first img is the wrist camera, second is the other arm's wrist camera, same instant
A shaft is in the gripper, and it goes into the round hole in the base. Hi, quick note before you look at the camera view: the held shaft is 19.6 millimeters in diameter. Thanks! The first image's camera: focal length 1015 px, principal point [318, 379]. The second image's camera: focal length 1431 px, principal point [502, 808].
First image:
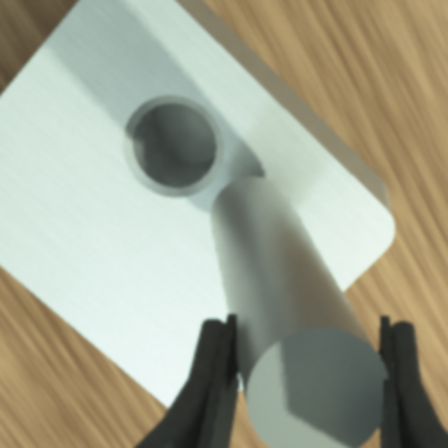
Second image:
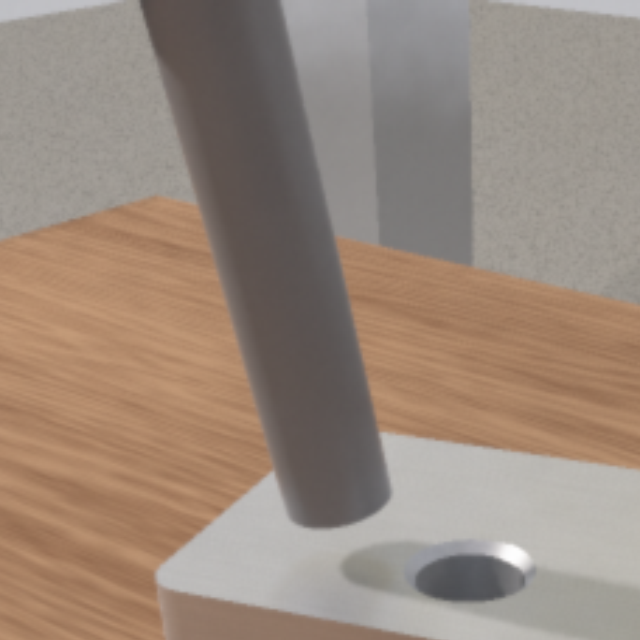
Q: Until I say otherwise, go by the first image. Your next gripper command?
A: Swing the shaft's rear end 10° left, pivoting on its leading end. Shift the shaft 19 mm left and 14 mm up in the image. Then slide it straight in.
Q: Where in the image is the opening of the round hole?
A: [173, 147]
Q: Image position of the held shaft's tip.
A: [252, 219]
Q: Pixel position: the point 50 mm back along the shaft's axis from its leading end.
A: [274, 279]
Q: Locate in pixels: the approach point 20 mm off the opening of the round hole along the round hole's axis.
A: [159, 164]
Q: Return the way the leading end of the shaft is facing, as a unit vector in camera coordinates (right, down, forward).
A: [-0.14, -0.37, 0.92]
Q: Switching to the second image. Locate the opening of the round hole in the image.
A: [469, 569]
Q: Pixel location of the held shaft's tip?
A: [338, 499]
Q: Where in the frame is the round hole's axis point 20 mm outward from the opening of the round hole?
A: [467, 466]
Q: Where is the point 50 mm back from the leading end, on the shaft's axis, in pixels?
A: [266, 218]
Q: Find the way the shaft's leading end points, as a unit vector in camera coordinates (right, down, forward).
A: [0.15, 0.73, 0.66]
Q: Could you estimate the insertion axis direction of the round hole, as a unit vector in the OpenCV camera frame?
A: [0.00, 0.79, 0.61]
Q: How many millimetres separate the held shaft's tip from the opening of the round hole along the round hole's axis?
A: 11 mm
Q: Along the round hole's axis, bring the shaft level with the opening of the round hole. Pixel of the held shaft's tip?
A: [343, 556]
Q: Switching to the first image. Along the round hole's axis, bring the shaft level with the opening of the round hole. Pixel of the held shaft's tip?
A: [256, 207]
